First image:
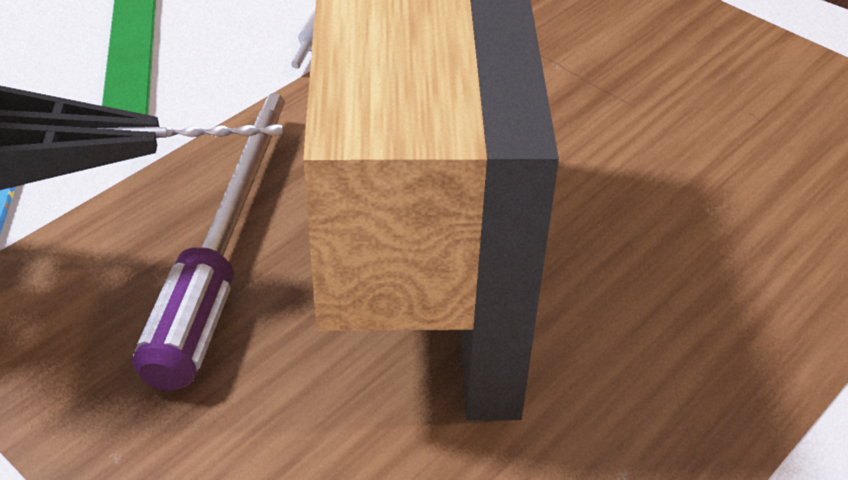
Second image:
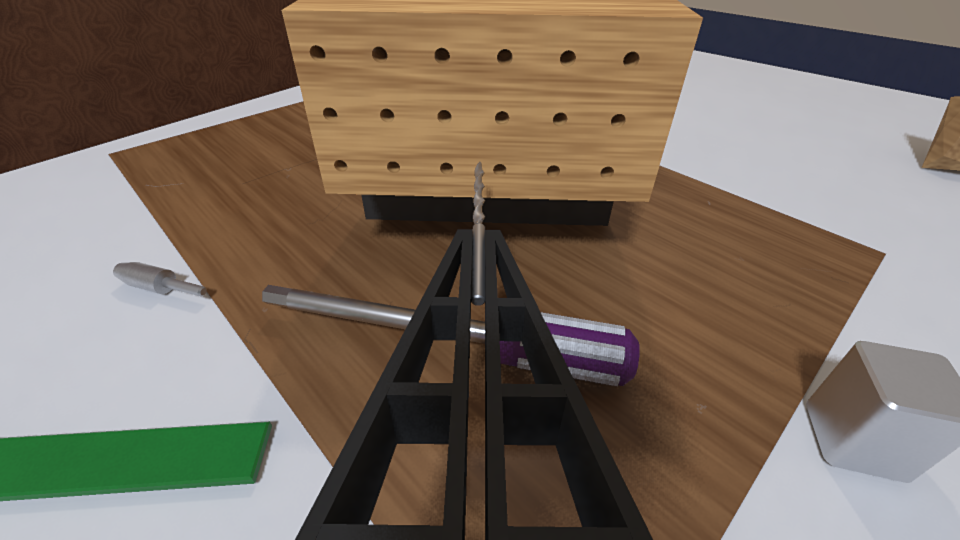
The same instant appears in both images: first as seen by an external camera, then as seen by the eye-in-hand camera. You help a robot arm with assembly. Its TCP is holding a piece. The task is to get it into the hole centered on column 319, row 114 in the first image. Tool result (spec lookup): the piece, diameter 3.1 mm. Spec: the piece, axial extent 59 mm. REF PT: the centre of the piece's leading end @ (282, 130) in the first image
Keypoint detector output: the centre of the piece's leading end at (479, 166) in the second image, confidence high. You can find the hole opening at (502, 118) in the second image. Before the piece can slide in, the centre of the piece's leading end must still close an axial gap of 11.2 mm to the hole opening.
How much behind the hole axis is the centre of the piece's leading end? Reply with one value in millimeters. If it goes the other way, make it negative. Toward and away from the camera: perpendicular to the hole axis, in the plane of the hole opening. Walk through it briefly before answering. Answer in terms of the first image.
The first image: leading end at (282, 130), hole at (319, 114)
The second image: leading end at (479, 166), hole at (502, 118)
Let g be the gap along the axis, d the offset away from the first image's camera, and s the offset downward in the first image
s ≈ 4.3 mm
In the first image it looks 10.5 mm out along the axis: 1.0 g - 0.06 d = 10.5
In the second image it looks -7.1 mm across the axis (right is positive): -0.81 d + 0.58 s = -7.1
Solving: g = 11.2 mm, d = 11.8 mm
So: 11.8

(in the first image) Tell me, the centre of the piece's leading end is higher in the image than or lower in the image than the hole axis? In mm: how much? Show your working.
Leading end at (282, 130), hole at (319, 114)
Gap along the axis ≈ 11.2 mm
Pushed straight in, it lands at (322, 130)
Its miss has a component of 15.5 px toward the bottom of the picture
Scale that way ≈ 3.62 px/mm
Offset = 15.5 / 3.62 = 4.3 mm
So: 4.3 mm lower
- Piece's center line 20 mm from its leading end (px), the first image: (211, 131)
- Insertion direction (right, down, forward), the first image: [1.00, -0.01, 0.03]
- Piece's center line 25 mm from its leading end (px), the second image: (479, 211)
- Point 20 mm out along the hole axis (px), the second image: (502, 147)
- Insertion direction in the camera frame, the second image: [0.03, -0.64, 0.76]
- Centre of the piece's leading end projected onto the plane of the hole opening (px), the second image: (480, 149)

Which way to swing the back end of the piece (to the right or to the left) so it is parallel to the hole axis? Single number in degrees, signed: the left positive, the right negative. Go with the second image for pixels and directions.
1

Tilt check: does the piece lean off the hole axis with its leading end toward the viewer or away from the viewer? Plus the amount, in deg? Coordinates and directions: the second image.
0°
